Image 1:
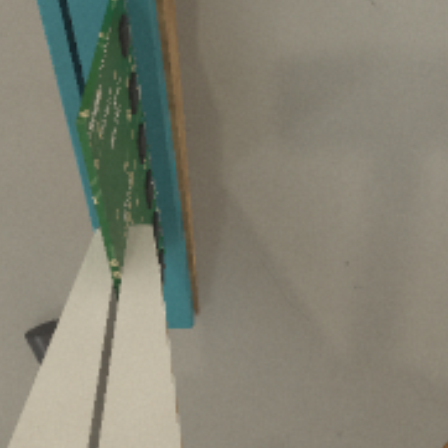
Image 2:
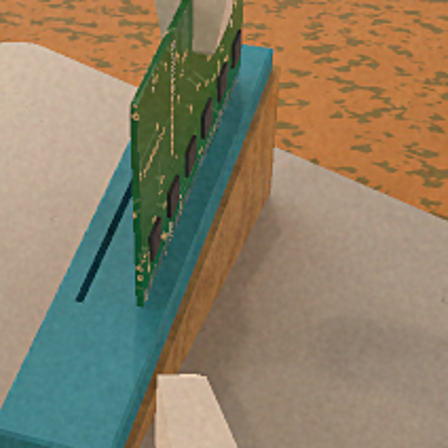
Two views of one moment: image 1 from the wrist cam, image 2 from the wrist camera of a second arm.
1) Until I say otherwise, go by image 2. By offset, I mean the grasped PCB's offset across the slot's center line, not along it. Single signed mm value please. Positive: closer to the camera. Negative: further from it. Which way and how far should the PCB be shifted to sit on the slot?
-3.1

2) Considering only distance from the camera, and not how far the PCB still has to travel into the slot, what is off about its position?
It is too close to the camera

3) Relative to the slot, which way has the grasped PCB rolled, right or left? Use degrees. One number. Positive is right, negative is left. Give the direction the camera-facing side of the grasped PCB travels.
0

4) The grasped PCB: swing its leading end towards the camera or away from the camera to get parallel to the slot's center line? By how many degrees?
0 degrees
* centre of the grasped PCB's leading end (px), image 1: (144, 134)
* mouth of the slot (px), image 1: (92, 137)
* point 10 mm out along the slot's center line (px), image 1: (87, 161)
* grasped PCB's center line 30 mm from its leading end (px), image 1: (134, 215)
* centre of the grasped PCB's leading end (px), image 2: (192, 180)
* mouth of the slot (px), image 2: (136, 177)
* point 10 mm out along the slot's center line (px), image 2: (135, 145)
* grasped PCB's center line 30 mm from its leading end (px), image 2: (193, 79)
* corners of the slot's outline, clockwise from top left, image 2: (179, 75), (186, 76), (85, 297), (77, 295)
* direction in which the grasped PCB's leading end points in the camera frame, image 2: [0.11, 0.68, 0.72]
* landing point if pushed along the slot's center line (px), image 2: (192, 184)
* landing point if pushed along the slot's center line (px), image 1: (145, 131)
